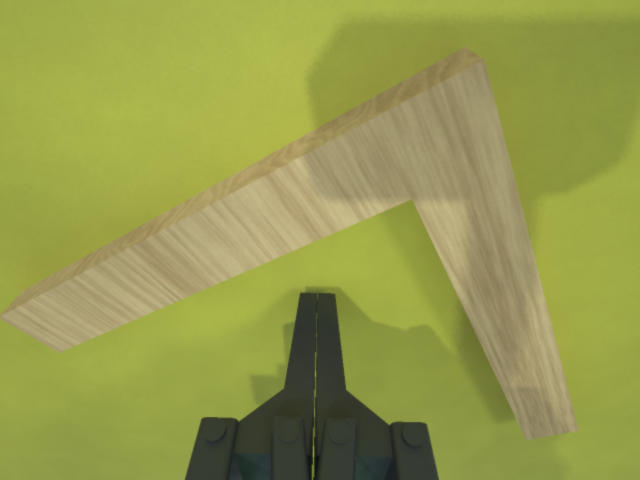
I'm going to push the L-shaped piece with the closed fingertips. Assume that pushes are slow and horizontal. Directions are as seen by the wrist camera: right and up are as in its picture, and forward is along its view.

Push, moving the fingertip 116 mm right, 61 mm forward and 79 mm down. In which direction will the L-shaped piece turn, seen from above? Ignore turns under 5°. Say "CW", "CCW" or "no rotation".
no rotation

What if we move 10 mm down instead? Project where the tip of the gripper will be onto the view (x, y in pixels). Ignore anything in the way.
(316, 348)

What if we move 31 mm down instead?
(316, 414)

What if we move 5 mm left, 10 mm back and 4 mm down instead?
(299, 336)

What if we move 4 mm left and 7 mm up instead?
(304, 295)
